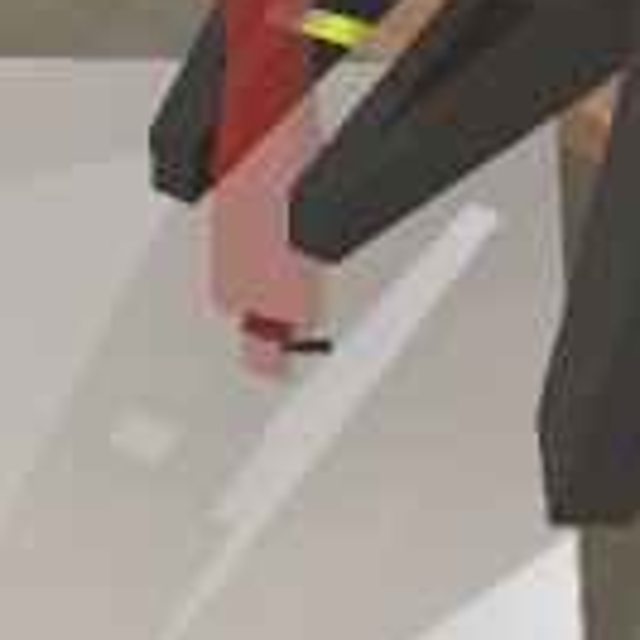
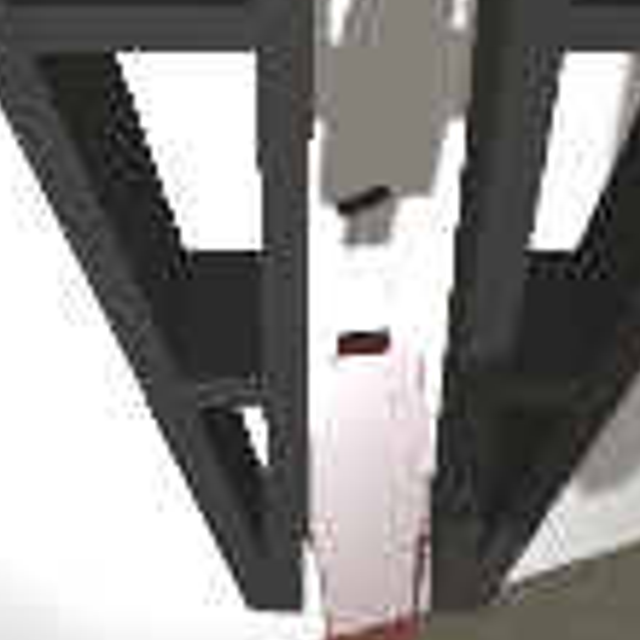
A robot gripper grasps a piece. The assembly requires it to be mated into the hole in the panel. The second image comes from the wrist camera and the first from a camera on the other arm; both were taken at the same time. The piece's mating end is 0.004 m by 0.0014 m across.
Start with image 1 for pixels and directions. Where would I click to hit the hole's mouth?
[305, 346]
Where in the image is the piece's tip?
[268, 369]
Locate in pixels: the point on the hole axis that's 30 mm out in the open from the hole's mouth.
[318, 63]
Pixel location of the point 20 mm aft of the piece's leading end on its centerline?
[268, 190]
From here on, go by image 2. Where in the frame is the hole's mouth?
[362, 202]
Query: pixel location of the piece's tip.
[362, 291]
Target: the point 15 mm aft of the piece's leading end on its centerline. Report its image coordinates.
[366, 455]
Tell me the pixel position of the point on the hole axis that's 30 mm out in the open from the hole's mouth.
[370, 538]
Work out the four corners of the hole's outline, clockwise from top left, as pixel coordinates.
[331, 205], [383, 183], [394, 198], [342, 220]
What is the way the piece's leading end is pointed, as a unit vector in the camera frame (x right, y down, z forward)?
[0.00, -0.87, 0.49]
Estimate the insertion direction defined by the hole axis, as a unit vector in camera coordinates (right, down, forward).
[0.00, -0.85, 0.53]
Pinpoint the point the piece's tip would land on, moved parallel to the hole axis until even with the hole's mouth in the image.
[362, 265]
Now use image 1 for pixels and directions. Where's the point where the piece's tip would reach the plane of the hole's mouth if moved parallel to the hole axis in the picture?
[267, 393]
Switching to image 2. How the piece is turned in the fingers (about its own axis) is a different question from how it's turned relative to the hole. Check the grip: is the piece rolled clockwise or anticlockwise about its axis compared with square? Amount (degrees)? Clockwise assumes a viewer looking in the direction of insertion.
Hard to tell from this view: somewhere between 15° clockwise and 15° anticlockwise. A closer look or another angle would help.
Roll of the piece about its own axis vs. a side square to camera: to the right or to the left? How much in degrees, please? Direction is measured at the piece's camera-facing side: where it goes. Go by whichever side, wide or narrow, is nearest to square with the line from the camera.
Can't tell exactly from this view: probably between 33° left and 0°. I'd look again from closer, or from another side.
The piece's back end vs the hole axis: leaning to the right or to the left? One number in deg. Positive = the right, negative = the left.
0
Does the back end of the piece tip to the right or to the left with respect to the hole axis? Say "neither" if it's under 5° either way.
neither
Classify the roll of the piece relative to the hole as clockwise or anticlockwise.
Clockwise
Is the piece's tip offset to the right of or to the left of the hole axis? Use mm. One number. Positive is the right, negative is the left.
-0.1
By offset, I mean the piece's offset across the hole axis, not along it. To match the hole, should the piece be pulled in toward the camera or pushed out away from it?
Pulled in
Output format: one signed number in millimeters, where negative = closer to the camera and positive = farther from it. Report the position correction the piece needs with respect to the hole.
-6.3
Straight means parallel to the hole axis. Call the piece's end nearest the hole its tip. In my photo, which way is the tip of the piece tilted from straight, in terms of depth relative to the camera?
Toward the camera
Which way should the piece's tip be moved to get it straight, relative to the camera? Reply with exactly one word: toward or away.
away
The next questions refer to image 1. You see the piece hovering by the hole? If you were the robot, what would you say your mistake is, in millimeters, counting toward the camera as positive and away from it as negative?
+5.5 mm
